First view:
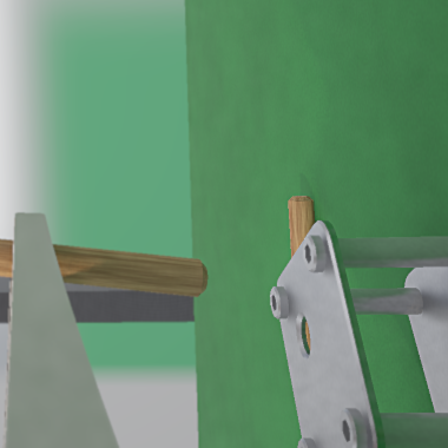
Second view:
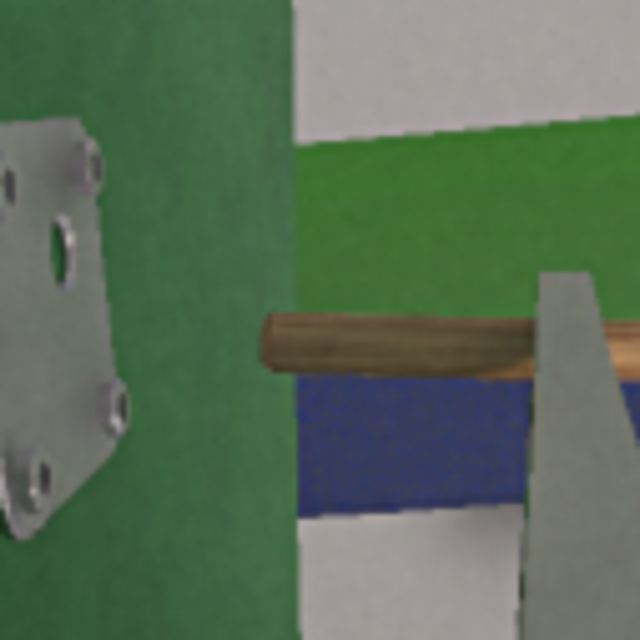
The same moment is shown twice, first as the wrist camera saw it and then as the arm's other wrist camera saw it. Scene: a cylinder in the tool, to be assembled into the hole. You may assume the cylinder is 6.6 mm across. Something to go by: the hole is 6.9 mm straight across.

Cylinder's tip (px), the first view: (204, 278)
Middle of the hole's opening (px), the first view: (303, 335)
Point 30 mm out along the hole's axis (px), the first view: (135, 336)
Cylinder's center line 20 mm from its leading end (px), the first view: (91, 266)
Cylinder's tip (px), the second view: (261, 341)
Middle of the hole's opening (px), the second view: (63, 253)
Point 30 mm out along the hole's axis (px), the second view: (357, 232)
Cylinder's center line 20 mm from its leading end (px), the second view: (452, 347)
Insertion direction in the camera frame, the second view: [-1.00, 0.09, 0.00]
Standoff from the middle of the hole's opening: 18.2 mm
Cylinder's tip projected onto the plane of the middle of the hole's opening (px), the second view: (94, 351)
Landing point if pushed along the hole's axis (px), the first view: (311, 277)

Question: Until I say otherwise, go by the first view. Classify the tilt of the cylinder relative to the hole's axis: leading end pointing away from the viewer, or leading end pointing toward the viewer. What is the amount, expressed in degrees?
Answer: 5 degrees away

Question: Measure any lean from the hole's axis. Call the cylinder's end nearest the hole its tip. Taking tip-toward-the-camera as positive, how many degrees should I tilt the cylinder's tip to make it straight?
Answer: 5 degrees

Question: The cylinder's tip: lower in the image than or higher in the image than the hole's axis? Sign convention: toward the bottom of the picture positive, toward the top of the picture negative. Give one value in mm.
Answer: -10.0

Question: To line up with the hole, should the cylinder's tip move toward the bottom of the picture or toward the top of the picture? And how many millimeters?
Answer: 10.0 mm down

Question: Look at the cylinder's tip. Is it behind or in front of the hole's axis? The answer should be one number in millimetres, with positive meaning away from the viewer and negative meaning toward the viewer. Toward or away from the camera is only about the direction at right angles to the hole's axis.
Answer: -8.9

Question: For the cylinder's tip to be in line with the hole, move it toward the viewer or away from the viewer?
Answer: Away

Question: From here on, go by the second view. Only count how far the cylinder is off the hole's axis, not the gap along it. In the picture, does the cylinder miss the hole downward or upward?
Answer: It misses downward in the picture.

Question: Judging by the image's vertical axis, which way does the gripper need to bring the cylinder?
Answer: Up
